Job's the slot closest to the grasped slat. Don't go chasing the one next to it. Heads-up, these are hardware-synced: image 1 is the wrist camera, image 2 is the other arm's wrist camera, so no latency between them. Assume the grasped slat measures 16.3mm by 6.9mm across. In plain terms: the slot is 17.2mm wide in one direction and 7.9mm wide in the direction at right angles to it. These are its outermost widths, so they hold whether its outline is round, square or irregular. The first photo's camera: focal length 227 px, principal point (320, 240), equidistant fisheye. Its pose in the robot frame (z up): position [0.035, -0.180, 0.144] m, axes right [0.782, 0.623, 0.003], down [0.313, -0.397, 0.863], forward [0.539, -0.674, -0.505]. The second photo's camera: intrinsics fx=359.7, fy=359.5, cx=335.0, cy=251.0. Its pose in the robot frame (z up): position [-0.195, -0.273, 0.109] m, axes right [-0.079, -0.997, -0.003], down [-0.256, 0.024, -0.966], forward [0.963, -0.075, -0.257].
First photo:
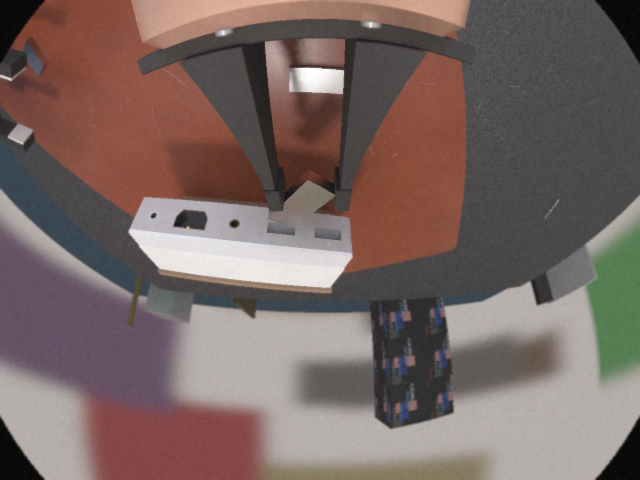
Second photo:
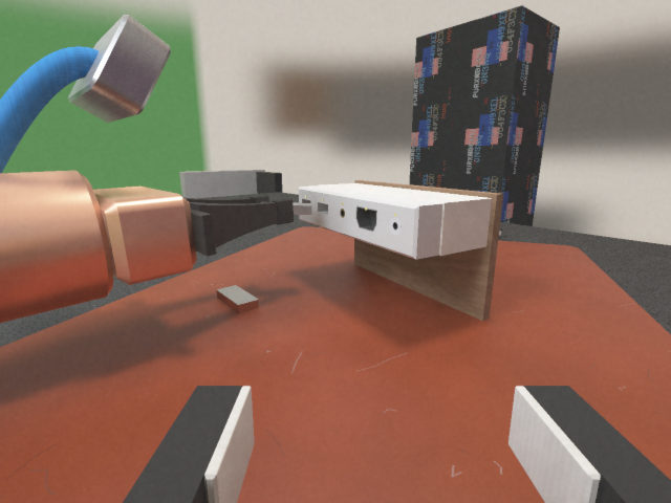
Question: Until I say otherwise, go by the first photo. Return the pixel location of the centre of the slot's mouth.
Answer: (281, 228)
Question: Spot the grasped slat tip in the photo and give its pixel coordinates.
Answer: (280, 219)
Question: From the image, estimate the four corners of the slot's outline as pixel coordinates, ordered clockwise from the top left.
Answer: (268, 221), (295, 224), (294, 235), (266, 232)
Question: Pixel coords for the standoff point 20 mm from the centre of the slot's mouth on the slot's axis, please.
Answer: (283, 208)
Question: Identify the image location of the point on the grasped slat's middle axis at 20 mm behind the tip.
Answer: (299, 202)
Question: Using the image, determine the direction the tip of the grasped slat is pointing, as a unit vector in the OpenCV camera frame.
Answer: [-0.61, 0.36, 0.71]
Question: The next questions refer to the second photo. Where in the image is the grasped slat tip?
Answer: (311, 209)
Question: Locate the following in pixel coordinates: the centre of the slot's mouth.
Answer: (322, 208)
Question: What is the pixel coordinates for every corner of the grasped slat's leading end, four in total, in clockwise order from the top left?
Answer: (311, 203), (312, 205), (311, 215), (311, 211)
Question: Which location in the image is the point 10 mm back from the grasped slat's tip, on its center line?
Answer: (298, 208)
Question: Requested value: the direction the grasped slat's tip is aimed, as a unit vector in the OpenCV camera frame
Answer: [0.99, 0.02, 0.10]
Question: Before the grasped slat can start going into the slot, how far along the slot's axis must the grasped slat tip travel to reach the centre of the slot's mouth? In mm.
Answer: 10.6 mm
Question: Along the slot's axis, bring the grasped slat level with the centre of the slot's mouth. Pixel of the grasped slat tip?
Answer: (323, 207)
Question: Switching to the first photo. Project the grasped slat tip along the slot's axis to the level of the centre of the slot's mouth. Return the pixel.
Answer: (279, 229)
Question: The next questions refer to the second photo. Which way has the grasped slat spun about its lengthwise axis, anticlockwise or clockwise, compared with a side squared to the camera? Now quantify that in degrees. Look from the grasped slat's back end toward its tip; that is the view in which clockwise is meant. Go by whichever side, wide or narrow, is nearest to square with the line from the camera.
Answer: Clockwise, 8°
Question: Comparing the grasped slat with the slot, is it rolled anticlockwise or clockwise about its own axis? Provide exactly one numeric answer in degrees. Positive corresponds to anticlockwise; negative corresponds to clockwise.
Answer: 0
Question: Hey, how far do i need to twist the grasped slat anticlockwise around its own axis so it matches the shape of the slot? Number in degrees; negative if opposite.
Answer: 0
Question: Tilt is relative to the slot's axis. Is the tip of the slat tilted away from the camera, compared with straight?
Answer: No
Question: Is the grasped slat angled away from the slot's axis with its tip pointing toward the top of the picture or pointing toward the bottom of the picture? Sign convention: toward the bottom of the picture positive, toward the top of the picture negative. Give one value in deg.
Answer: 6
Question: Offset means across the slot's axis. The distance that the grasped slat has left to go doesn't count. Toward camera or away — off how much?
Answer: 1.1 mm toward the camera.
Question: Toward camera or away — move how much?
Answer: 1.1 mm away from the camera.
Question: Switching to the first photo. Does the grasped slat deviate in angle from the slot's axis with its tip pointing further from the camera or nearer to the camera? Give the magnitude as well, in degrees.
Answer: Further, 3°
